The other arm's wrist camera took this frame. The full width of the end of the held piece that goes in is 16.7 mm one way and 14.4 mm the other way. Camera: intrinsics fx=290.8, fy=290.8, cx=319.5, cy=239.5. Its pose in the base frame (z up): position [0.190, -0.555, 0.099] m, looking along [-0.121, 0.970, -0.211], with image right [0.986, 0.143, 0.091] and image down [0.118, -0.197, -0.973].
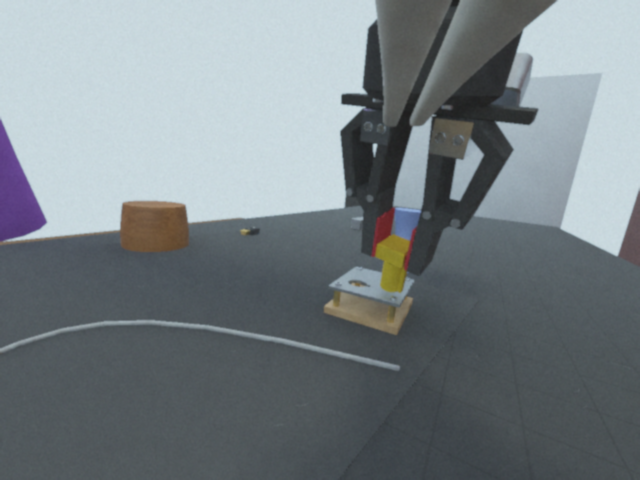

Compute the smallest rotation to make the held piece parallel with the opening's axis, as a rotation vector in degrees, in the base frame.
[-18, 0, 0]

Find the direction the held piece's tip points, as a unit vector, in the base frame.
[0.01, 0.31, -0.95]

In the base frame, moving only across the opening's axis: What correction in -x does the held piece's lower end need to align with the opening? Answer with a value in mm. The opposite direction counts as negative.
+22.8

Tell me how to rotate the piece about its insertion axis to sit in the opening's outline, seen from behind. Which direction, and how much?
Counterclockwise, 15 degrees

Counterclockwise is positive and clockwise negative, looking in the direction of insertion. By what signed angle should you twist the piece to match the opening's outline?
+15°

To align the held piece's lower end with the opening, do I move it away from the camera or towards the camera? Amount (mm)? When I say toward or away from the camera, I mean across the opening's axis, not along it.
Hard to tell from this view: probably between 2.0 mm away and 12.0 mm away. I'd look again from closer, or from another side.

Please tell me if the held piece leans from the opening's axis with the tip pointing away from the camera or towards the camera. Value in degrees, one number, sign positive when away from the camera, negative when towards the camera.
+18

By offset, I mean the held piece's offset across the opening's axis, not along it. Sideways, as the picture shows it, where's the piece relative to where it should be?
Too far right

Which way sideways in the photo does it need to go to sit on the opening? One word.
left

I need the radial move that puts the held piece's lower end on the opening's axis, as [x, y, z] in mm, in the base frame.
[-22.8, 9.2, 0.0]
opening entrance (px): (358, 283)
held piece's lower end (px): (389, 285)
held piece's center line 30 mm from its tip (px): (396, 251)
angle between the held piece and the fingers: 0°
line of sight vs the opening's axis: 70°
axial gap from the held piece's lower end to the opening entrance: 4.5 mm
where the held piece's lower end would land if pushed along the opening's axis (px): (389, 291)
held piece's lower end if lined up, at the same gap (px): (358, 277)
